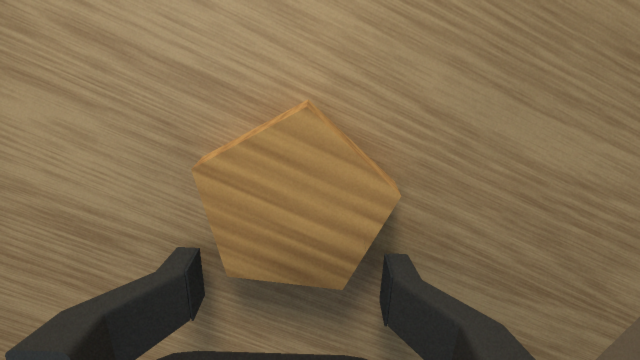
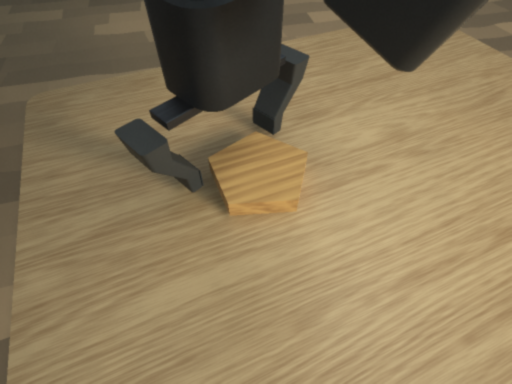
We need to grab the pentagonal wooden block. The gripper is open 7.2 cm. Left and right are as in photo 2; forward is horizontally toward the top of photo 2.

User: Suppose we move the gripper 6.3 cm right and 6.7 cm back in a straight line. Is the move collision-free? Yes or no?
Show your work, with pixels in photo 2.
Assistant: Path of the gripper's tip: (230, 151) to (326, 225)
Height above the table: 0.6 cm to 0.6 cm
After 2.7 cm, a finger hits the pentagonal wooden block at (227, 202).
Answer: No
